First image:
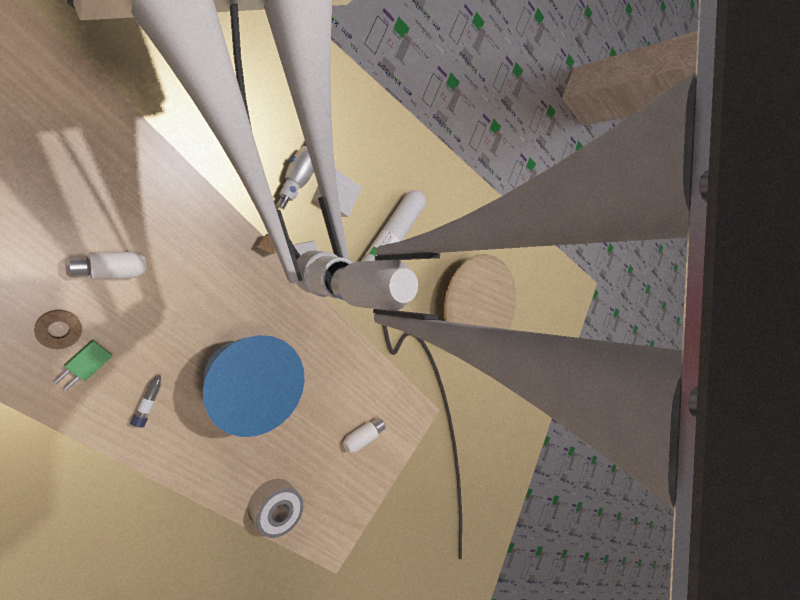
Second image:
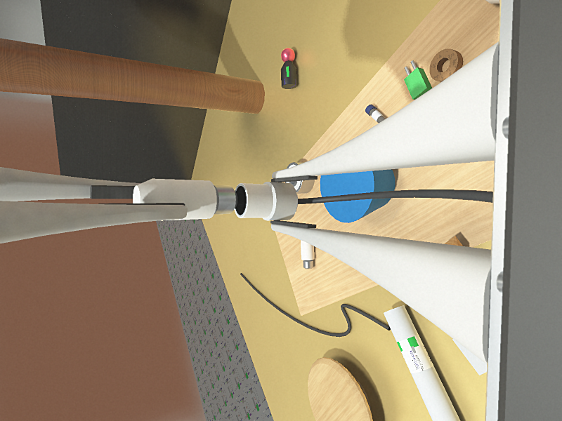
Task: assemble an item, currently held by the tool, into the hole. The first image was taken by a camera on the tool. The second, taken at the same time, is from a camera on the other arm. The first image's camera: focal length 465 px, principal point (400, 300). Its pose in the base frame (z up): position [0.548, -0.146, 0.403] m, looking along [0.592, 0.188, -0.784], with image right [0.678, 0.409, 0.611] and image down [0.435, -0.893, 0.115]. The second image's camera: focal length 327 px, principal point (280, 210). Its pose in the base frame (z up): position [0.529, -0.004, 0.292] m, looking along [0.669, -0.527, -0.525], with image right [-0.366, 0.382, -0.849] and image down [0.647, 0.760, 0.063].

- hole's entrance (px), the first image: (340, 278)
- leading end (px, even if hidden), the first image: (344, 283)
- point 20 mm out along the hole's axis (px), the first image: (361, 283)
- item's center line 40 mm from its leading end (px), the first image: (391, 285)
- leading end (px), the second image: (232, 199)
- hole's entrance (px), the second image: (240, 200)
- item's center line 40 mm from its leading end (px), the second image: (155, 199)
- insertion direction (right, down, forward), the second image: [0.86, 0.00, 0.51]
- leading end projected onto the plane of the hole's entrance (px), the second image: (238, 199)
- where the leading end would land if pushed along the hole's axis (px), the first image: (340, 282)
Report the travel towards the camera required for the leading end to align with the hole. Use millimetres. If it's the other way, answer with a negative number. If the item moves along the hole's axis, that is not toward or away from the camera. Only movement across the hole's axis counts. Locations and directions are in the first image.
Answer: 1
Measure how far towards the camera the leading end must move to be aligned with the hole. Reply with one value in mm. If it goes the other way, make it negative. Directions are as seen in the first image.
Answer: 1
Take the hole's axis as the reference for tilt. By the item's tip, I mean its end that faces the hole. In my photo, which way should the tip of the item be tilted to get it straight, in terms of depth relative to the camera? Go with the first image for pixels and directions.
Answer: Toward the camera
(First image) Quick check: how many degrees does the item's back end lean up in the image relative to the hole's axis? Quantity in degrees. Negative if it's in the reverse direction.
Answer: 6
